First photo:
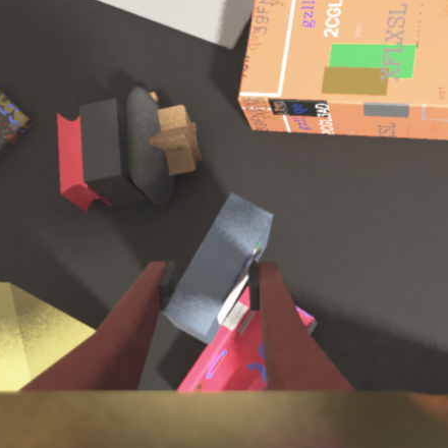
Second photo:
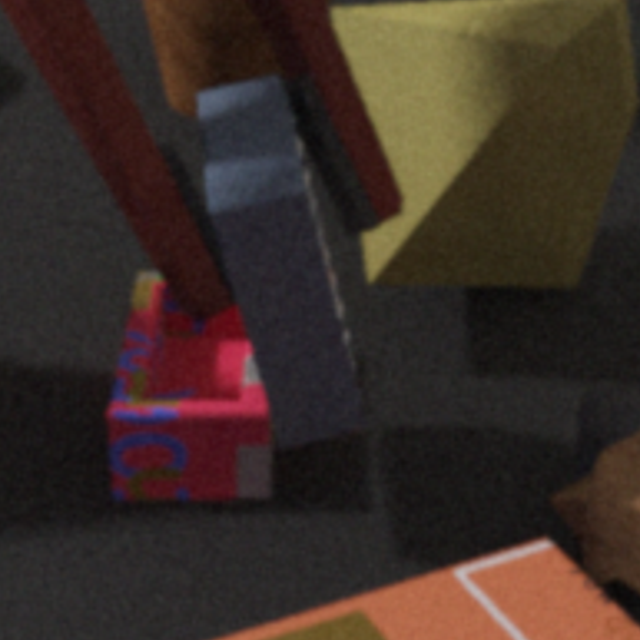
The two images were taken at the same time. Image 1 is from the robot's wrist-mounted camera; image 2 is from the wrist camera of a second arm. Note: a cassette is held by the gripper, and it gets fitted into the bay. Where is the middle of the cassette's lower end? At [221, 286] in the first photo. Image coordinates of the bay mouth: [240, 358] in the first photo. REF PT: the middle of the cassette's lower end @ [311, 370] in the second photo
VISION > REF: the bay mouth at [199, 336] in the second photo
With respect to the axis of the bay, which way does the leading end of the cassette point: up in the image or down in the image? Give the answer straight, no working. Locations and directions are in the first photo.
up
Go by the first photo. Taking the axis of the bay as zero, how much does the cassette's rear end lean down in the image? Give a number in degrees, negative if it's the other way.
3
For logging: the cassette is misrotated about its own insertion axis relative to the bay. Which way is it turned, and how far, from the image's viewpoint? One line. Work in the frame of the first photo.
counterclockwise 6 degrees
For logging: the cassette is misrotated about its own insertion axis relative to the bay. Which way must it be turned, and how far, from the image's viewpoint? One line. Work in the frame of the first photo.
clockwise 6 degrees
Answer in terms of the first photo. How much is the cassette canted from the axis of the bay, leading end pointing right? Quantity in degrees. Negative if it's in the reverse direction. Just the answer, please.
-13
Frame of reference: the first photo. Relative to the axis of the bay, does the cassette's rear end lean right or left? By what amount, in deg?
13° right
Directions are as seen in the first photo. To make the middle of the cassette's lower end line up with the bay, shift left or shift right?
right
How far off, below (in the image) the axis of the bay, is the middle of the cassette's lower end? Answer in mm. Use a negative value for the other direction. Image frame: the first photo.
-21.6
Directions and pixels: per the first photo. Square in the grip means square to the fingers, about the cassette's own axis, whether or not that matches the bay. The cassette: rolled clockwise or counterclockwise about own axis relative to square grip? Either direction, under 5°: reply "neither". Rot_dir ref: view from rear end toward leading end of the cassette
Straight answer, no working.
clockwise
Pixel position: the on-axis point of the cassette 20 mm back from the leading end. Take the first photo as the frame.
[219, 274]
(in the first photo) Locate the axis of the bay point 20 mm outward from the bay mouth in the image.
[223, 352]
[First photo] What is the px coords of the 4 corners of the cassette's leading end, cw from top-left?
[232, 230], [263, 247], [209, 343], [178, 325]
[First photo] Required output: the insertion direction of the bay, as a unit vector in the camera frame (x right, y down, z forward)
[0.23, 0.21, 0.95]
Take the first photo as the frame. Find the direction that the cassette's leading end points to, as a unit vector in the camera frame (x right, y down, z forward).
[0.00, 0.17, 0.99]
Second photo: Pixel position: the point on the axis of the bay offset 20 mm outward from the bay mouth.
[194, 213]
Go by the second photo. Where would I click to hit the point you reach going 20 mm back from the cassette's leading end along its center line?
[279, 251]
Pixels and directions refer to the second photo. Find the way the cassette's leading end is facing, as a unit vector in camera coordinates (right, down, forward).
[0.15, 0.81, 0.57]
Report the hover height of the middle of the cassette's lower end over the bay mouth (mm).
2.5
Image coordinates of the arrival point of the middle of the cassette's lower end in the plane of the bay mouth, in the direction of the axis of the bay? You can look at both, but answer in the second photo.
[311, 386]
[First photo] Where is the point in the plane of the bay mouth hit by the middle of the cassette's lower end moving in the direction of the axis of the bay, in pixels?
[223, 287]
